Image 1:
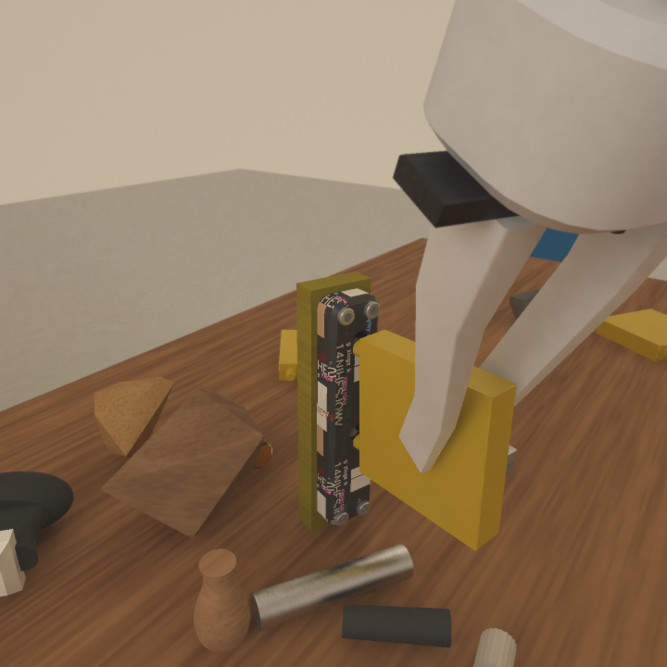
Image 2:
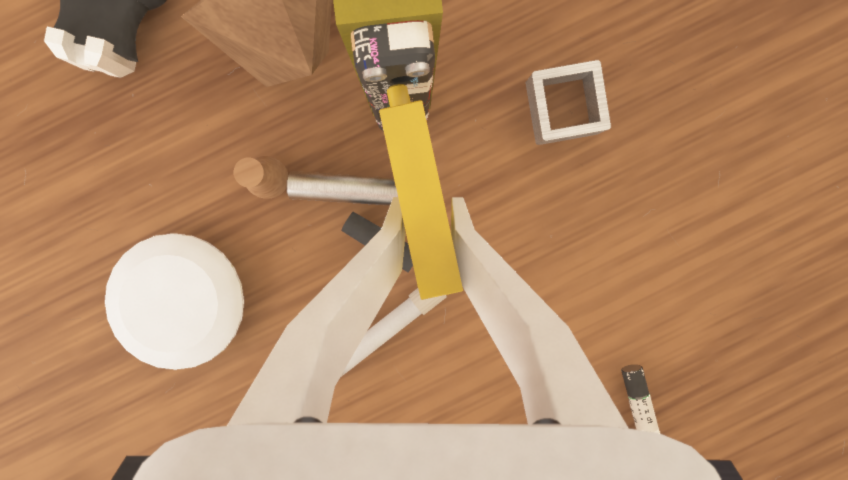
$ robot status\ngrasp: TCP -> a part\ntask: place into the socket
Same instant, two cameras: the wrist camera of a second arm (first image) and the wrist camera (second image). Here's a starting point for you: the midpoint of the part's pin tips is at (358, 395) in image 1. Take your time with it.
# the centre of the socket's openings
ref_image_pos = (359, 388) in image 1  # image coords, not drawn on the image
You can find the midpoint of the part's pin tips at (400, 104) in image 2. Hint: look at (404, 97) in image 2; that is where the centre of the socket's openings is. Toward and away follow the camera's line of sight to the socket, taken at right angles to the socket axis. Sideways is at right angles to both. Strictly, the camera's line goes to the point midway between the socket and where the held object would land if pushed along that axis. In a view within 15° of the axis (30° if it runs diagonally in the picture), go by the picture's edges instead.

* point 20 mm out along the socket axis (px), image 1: (390, 409)
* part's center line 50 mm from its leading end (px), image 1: (455, 448)
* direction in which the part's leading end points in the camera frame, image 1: [-0.64, -0.29, 0.71]
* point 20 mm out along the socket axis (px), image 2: (411, 153)
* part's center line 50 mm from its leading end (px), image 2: (429, 239)
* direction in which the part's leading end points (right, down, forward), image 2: [-0.21, -0.98, -0.02]
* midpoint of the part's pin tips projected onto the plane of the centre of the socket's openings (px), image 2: (399, 98)
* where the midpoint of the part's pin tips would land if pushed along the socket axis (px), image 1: (355, 393)
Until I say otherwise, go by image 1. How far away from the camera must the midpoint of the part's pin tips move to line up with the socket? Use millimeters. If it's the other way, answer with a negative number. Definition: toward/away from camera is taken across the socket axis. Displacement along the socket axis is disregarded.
0.1
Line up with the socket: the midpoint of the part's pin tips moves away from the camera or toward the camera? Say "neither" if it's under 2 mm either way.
neither
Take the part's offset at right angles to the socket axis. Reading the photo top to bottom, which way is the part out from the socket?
Toward the bottom
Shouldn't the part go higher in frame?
Yes
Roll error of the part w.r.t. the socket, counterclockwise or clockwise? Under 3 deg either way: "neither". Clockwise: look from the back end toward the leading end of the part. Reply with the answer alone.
neither
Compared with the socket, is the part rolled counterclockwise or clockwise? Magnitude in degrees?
counterclockwise, 1 deg
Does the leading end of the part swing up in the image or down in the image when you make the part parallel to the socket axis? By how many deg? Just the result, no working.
up, 5 deg
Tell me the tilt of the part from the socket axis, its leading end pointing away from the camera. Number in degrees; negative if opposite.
-3
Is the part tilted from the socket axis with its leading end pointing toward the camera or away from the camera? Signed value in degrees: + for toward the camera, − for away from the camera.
3
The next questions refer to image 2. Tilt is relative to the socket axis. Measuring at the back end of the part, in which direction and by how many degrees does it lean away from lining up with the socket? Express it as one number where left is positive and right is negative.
-6°
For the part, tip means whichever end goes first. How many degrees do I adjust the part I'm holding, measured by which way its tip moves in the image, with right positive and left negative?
6°
